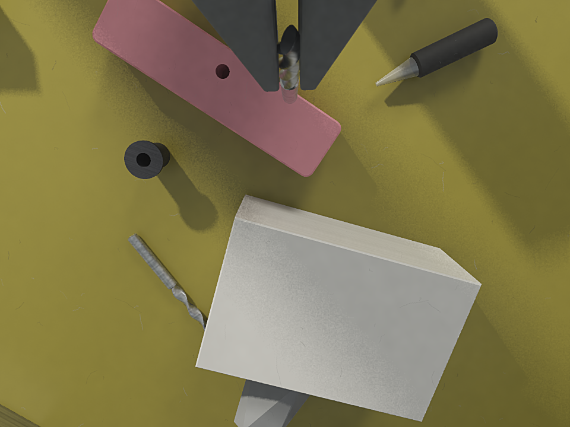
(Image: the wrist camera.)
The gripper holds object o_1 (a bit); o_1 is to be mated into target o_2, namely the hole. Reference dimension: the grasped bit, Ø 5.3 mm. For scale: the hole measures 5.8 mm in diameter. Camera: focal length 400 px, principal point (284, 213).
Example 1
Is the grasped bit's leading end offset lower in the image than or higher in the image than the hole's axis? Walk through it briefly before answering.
Leading end at (289, 96), hole at (222, 71)
Gap along the axis ≈ 22.7 mm
Pushed straight in, it lands at (288, 98)
Its miss has a component of 27.3 px down in the image
Scale that way ≈ 2.54 px/mm
Offset = 27.3 / 2.54 = 10.7 mm
Final answer: lower

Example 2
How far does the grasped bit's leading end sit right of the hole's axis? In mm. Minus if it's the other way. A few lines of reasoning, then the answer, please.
Leading end at (289, 96), hole at (222, 71)
Gap along the axis ≈ 22.7 mm
Pushed straight in, it lands at (288, 98)
Its miss has a component of 66.0 px right
Scale that way ≈ 2.42 px/mm
Offset = 66.0 / 2.42 = 27.3 mm
Final answer: 27.3

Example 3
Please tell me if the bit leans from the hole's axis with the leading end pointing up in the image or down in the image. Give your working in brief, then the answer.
Leading end at (289, 96)
50 mm back along its center line: (288, 67)
If it were straight, that would be at (293, 87)
The difference has a component of 20.1 px up in the image
At about 4.41 px/mm, that's 20.1 / 4.41 = 4.6 mm
Its rear end leans asin(4.6 / 50) = 5° that way, so its leading end points down in the image
Final answer: down

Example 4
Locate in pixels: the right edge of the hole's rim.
(229, 71)

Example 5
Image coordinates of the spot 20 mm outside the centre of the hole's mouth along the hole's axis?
(214, 65)

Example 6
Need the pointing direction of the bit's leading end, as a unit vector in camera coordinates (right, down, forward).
[0.02, -0.15, 0.99]

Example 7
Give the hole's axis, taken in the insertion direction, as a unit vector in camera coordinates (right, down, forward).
[-0.01, -0.24, 0.97]

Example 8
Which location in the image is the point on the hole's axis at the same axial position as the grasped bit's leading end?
(213, 64)
